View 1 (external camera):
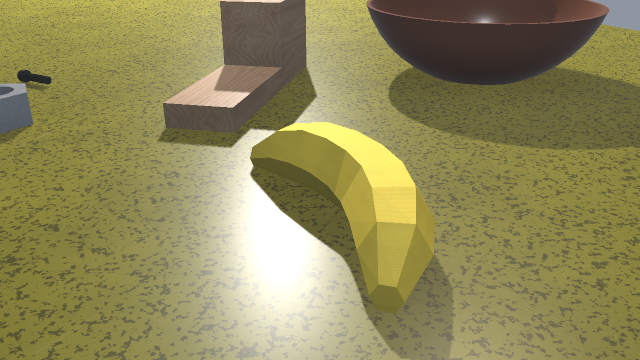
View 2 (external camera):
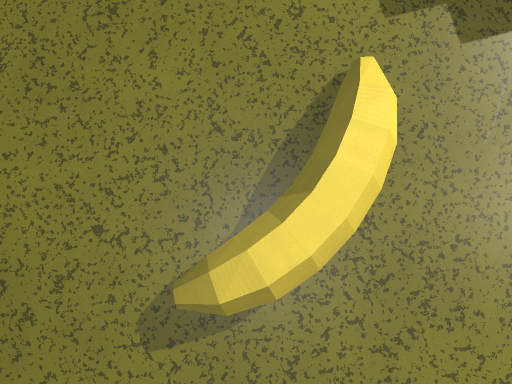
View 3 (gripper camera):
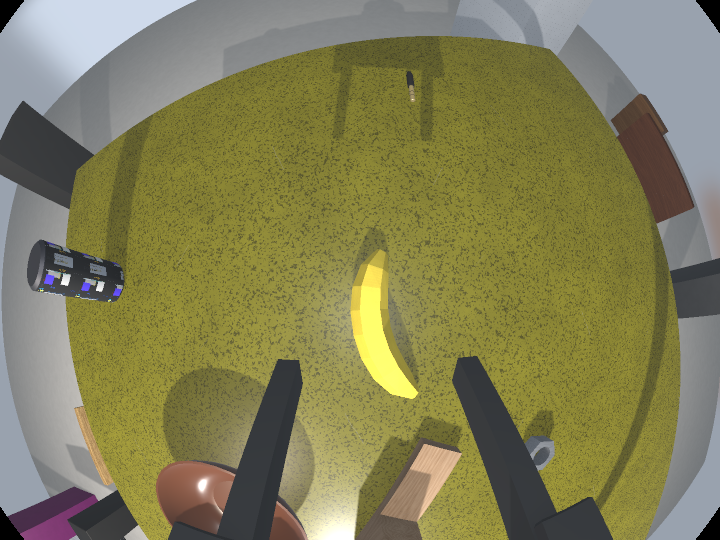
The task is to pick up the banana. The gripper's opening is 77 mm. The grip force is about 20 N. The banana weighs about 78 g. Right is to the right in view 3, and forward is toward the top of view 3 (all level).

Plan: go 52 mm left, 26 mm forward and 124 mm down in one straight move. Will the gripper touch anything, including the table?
Yes
